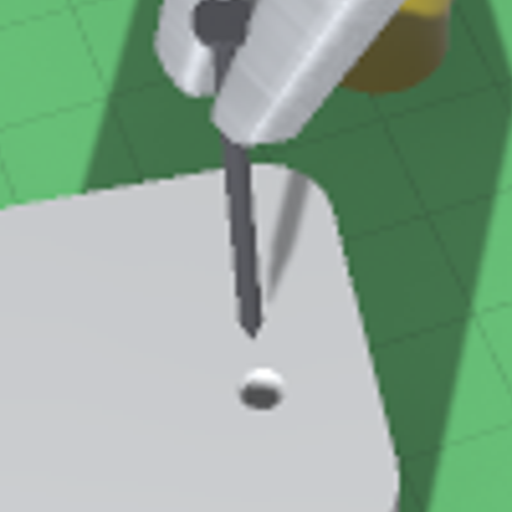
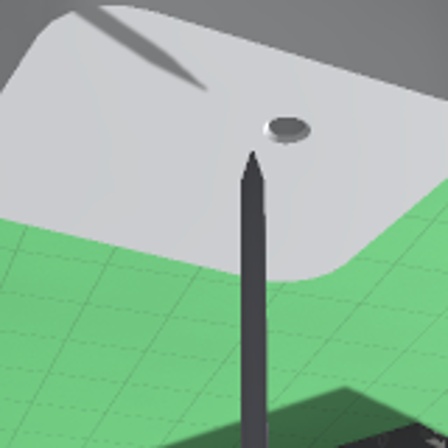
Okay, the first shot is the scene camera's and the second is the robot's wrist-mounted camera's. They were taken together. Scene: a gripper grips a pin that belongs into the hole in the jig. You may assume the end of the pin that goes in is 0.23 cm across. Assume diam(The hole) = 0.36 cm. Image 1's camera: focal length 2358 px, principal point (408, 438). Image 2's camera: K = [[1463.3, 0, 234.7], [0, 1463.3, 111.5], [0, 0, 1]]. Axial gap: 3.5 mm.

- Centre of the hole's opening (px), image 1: (261, 389)
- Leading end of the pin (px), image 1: (252, 338)
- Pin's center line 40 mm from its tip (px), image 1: (229, 82)
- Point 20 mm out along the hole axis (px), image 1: (251, 276)
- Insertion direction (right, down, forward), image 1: [-0.01, 0.49, 0.87]
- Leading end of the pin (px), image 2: (252, 151)
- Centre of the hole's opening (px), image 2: (286, 130)
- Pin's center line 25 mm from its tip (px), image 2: (254, 400)
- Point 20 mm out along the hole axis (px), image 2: (291, 318)
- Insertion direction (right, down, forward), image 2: [0.00, -0.83, 0.56]
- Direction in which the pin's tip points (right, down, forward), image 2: [0.00, -0.83, 0.56]
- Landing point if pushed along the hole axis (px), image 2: (252, 120)
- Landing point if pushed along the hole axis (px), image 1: (254, 357)

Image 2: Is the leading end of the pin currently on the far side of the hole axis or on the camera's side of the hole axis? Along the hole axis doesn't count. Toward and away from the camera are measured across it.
Camera's side

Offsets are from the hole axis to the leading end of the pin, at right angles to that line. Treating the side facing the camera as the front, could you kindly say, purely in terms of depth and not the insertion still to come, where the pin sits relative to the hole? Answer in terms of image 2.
In front of it

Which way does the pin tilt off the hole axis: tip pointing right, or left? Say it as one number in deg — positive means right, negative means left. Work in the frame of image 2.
0

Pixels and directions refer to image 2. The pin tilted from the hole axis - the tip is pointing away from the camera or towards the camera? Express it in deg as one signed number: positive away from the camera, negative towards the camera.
0

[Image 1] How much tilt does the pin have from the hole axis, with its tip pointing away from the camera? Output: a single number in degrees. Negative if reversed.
0
